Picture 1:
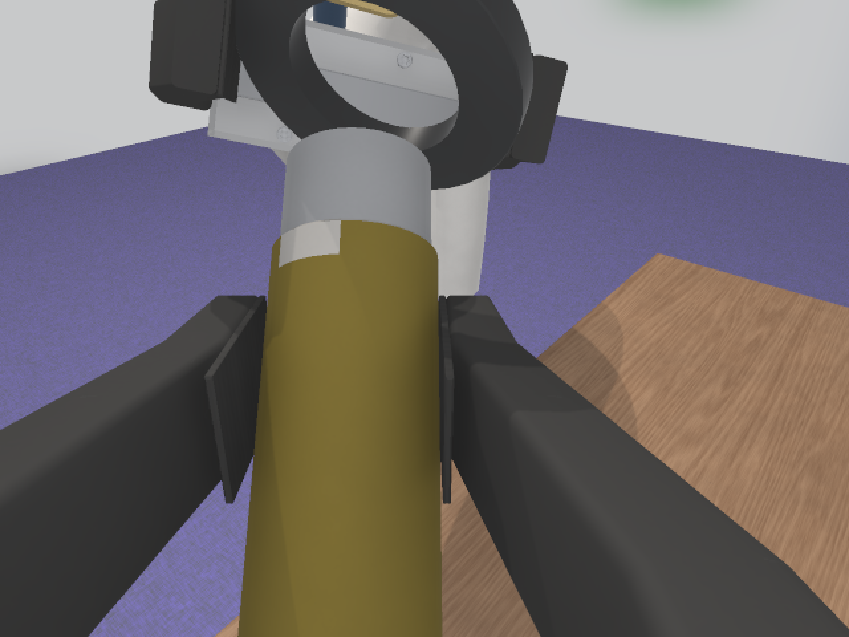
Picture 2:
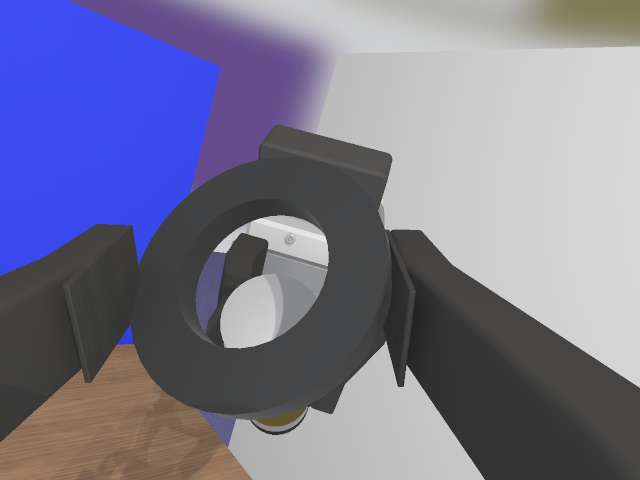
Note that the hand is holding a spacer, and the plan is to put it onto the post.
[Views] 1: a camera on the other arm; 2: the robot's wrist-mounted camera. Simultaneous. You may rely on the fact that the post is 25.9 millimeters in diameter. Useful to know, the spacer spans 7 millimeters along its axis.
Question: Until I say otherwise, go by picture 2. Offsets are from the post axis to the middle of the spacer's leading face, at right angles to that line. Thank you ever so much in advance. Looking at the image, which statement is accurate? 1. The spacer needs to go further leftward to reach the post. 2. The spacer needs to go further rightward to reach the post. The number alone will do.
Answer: 2
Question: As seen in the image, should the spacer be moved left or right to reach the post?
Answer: Right
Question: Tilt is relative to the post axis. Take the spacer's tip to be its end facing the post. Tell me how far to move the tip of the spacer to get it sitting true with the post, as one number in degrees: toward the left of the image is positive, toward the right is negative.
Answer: 21°
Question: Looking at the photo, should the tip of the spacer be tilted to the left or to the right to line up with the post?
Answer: To the left.
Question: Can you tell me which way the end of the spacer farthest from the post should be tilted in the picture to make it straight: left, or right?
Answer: Right
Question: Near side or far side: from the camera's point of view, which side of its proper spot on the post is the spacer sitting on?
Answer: Far side
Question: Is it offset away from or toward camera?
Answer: Away
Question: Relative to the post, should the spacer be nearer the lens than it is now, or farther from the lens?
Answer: Nearer
